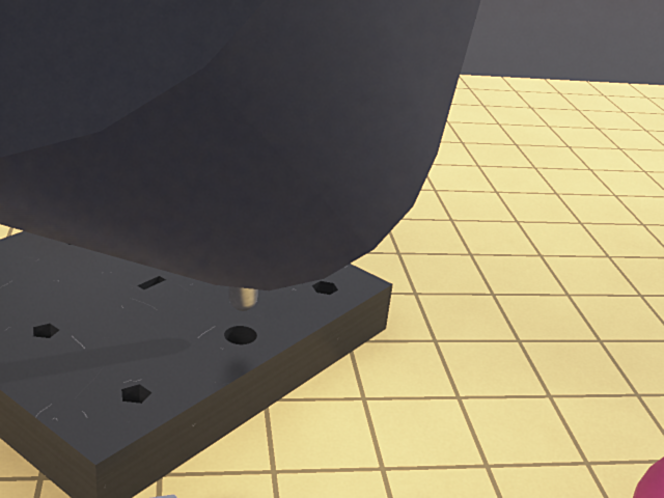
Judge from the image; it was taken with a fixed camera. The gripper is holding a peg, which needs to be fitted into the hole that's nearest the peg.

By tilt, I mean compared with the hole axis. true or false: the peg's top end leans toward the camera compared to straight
true
